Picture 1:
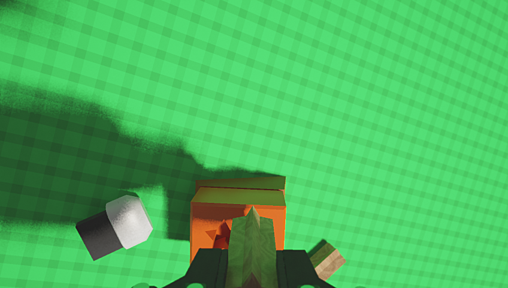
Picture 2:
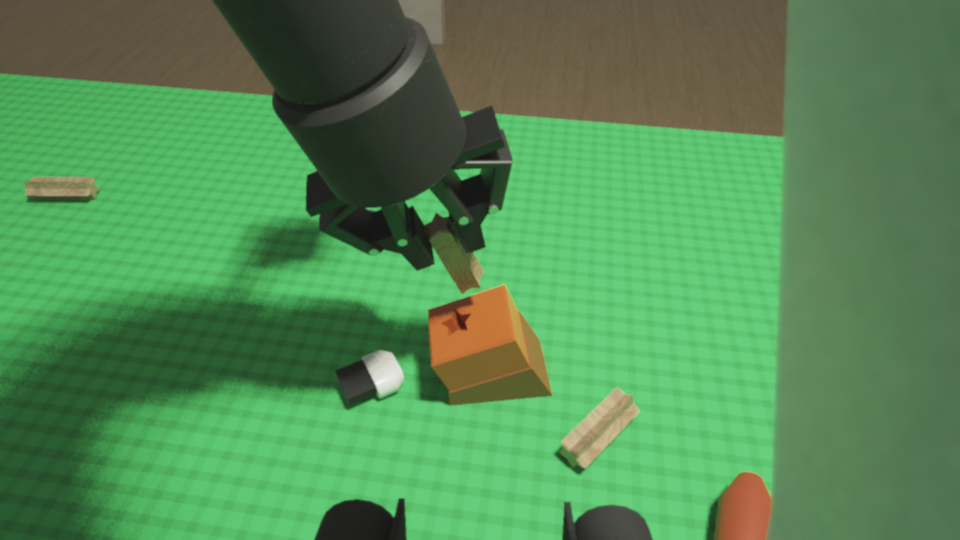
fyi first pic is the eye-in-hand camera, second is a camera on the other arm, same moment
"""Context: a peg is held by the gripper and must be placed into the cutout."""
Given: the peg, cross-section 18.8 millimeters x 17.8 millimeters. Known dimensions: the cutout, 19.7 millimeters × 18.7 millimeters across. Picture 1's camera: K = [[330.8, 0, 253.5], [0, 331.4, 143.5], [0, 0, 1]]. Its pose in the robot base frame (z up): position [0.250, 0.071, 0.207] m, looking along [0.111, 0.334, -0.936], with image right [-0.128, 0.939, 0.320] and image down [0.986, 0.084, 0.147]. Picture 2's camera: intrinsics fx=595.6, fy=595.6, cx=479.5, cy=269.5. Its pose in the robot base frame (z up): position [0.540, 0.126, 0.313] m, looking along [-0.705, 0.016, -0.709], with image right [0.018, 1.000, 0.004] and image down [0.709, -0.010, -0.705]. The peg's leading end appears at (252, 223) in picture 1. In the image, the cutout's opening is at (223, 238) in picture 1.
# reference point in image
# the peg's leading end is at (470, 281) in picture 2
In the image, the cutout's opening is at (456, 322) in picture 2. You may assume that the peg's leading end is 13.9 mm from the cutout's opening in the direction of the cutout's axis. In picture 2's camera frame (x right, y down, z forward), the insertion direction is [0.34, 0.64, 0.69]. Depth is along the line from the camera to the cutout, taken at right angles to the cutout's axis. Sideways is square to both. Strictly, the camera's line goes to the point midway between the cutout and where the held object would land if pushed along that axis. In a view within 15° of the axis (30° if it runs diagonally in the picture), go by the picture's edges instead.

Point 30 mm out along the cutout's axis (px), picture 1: (215, 267)
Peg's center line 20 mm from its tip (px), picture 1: (252, 246)
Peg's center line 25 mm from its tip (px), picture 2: (455, 256)
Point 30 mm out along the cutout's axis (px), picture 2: (436, 290)
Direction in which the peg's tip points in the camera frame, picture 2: [0.30, 0.58, 0.76]
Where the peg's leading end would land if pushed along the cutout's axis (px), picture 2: (478, 296)
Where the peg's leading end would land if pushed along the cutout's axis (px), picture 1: (253, 213)
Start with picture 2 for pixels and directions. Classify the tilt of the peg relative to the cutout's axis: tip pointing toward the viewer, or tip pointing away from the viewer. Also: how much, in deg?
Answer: 5° away
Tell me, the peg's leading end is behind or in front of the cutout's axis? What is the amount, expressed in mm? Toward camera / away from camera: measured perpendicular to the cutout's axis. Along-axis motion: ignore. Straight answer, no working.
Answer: 8.9 mm behind
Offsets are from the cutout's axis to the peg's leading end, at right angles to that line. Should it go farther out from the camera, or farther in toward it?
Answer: Farther in toward the camera, 8.9 mm.
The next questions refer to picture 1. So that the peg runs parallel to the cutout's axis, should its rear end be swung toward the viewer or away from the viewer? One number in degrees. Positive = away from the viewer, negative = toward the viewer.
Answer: -5
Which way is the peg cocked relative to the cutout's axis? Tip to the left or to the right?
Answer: Left
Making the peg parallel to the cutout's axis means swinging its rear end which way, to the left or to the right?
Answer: Left
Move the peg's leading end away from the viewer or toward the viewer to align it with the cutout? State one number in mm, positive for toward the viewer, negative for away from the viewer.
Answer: -16.0
